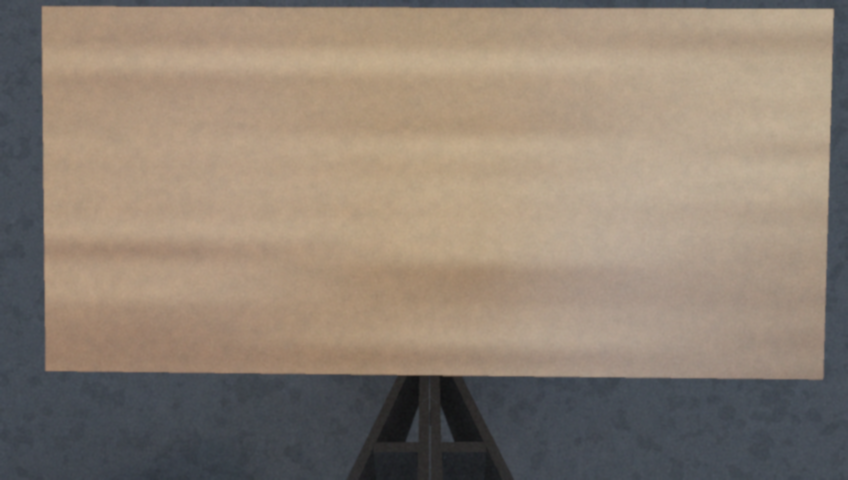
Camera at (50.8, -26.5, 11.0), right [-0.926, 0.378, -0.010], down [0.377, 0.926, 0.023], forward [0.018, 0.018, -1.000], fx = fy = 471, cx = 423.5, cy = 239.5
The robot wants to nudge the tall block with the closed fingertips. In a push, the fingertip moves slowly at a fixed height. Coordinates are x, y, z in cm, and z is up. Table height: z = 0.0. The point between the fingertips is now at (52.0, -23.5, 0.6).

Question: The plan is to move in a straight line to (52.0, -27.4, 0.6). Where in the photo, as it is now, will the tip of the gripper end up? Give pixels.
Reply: (362, 212)

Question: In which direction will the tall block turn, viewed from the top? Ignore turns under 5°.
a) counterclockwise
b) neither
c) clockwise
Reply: c
